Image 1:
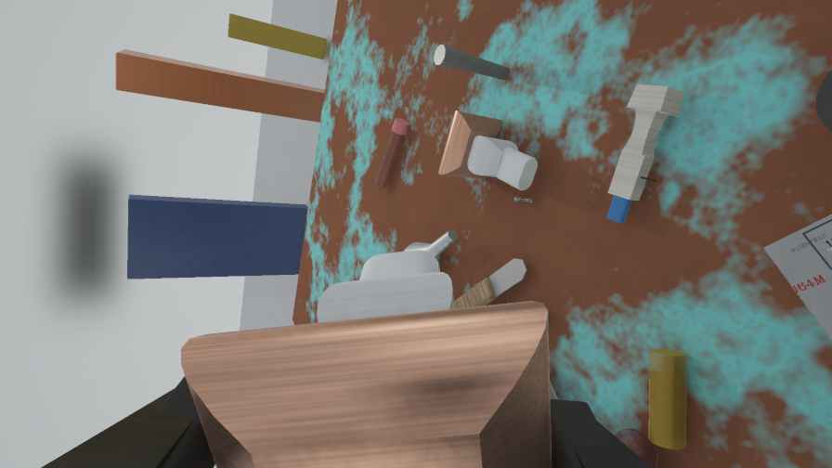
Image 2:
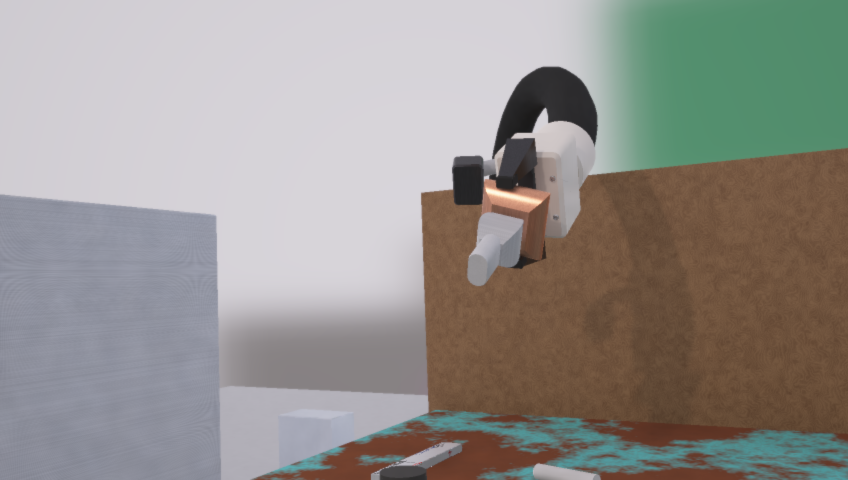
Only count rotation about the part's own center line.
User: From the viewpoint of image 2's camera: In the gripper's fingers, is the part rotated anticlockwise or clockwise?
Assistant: clockwise

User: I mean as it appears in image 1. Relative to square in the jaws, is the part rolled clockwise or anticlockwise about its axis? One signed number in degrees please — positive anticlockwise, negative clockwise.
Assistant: 12
